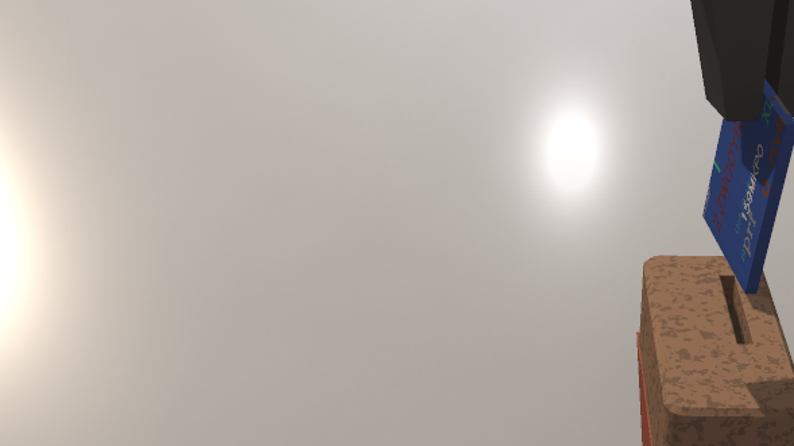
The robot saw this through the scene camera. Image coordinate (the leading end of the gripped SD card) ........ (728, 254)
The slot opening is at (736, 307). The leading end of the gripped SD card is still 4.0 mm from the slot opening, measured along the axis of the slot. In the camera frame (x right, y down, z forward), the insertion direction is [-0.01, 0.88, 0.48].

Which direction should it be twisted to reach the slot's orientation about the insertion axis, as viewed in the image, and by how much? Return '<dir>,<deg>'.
clockwise,12
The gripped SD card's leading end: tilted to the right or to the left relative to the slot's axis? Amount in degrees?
Left, 7 degrees
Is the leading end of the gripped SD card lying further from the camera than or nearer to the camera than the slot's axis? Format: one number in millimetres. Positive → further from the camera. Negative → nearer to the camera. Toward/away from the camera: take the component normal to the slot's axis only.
12.2
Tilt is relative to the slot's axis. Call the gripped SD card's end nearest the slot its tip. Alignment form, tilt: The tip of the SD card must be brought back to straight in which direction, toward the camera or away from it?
The tip must be brought back 7° toward the camera.
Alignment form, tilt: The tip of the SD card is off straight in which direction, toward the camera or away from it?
The tip is off straight by 7° away from the camera.
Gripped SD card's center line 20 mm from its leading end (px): (751, 153)
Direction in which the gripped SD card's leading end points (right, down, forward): [-0.11, 0.80, 0.60]
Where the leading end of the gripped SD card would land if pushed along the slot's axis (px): (726, 274)
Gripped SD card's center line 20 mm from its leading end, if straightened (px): (737, 145)
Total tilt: 10 degrees
